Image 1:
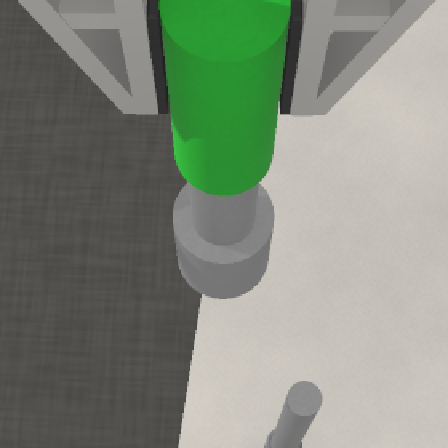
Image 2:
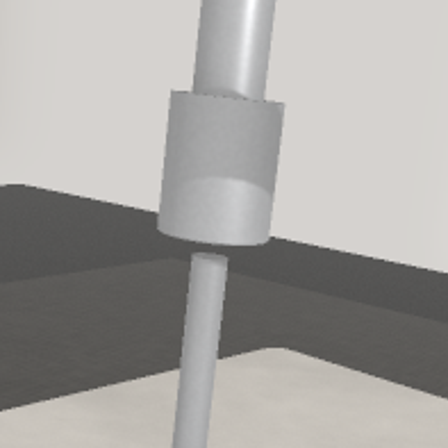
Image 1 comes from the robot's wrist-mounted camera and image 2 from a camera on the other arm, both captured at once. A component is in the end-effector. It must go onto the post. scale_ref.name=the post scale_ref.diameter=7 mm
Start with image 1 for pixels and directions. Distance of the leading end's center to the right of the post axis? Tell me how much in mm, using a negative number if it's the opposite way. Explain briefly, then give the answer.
Leading end at (223, 255), post at (304, 398)
Gap along the axis ≈ 9.1 mm
Pushed straight on, it lands at (223, 270)
Its miss has a component of 80.2 px to the left
Scale that way ≈ 4.96 px/mm
Offset = 80.2 / 4.96 = 16.2 mm
Final answer: -16.2

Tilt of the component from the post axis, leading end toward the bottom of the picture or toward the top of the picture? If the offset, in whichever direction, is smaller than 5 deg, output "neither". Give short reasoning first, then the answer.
Leading end at (223, 255)
50 mm back along its center line: (223, 146)
If it were straight, that would be at (223, 147)
The difference has a component of 0.8 px toward the top of the picture
At about 6.14 px/mm, that's 0.8 / 6.14 = 0.1 mm
Its upper end leans asin(0.1 / 50) = 0° that way
Final answer: neither

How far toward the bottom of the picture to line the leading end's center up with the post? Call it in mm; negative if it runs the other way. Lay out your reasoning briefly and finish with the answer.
Leading end at (223, 255), post at (304, 398)
Gap along the axis ≈ 9.1 mm
Pushed straight on, it lands at (223, 270)
Its miss has a component of 128.2 px toward the top of the picture
Scale that way ≈ 4.83 px/mm
Offset = 128.2 / 4.83 = 26.5 mm
Final answer: 26.5

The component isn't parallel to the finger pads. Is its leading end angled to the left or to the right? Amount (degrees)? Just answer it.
0 deg

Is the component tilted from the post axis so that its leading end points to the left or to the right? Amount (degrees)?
0 deg

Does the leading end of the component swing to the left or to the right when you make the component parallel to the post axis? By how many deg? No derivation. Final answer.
0 deg
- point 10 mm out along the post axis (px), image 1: (309, 388)
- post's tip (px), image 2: (210, 256)
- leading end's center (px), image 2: (213, 234)
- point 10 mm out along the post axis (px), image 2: (215, 205)
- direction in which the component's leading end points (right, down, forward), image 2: [-0.11, 0.97, 0.20]
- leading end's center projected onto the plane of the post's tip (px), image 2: (206, 290)
